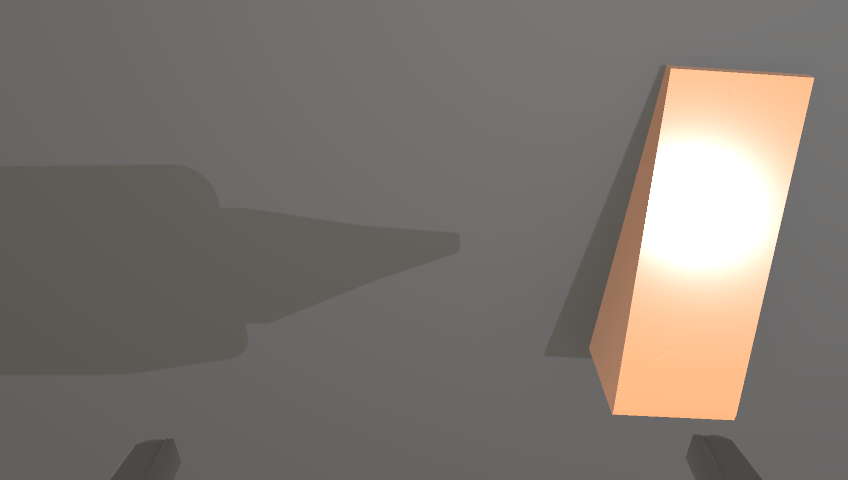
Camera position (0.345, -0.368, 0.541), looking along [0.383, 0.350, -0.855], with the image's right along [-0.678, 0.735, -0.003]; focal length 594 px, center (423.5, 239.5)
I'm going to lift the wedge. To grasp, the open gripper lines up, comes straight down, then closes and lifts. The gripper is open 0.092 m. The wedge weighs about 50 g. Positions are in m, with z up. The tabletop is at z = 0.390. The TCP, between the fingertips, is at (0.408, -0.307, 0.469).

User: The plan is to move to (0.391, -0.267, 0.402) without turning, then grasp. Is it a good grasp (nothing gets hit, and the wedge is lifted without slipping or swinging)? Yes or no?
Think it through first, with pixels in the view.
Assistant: Open fingertips: (414, 292) and (734, 289)
Their height above the table: 0.012 m
Way in: a finger hits the wedge at (745, 314).
Answer: No
